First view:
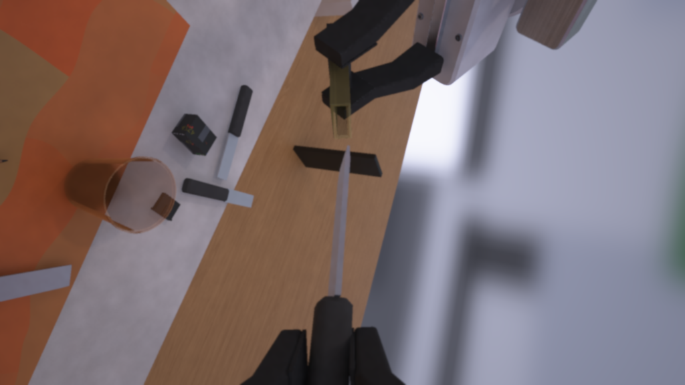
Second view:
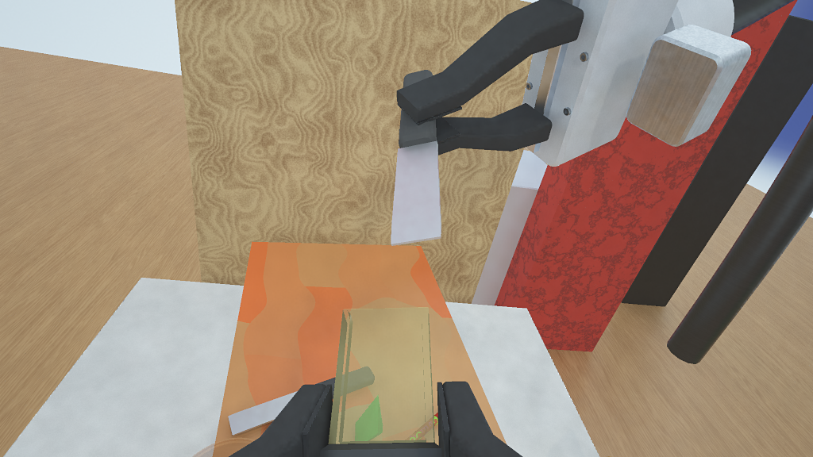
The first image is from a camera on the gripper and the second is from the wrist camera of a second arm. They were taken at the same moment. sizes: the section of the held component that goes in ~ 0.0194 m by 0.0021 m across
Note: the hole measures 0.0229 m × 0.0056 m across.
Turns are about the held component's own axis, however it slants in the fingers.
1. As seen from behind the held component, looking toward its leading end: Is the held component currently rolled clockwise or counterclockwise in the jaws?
Clockwise
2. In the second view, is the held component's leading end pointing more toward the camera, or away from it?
Toward
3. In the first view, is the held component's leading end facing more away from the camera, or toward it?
Away
